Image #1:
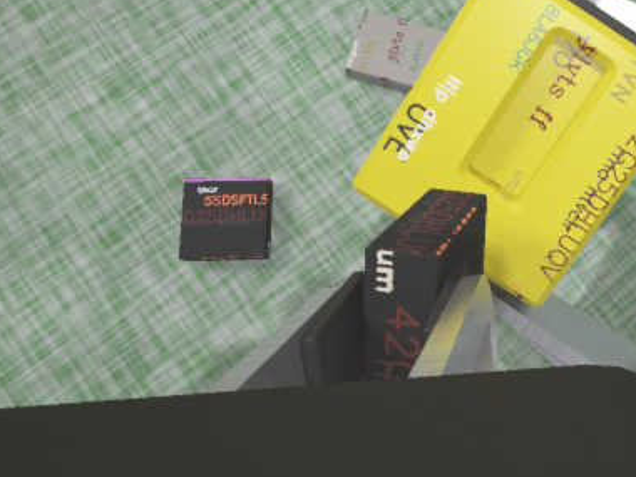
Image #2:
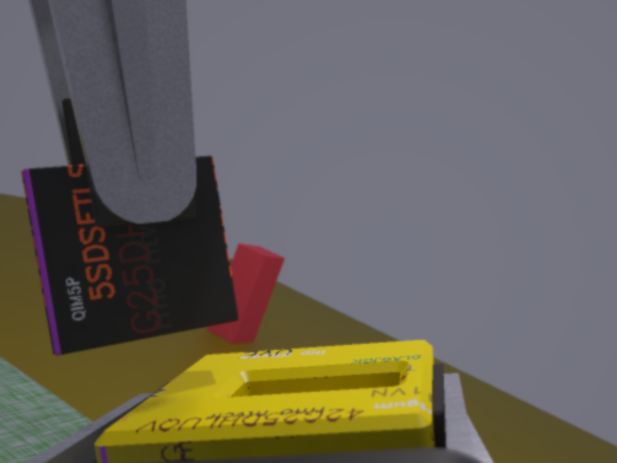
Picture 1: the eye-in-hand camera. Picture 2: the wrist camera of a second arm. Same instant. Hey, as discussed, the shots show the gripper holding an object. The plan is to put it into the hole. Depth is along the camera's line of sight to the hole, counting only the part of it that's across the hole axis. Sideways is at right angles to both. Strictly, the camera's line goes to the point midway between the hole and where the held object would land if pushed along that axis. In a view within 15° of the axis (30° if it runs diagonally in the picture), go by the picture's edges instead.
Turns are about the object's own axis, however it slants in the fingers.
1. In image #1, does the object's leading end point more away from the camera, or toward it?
away
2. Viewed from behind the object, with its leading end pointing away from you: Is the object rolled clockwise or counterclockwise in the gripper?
clockwise
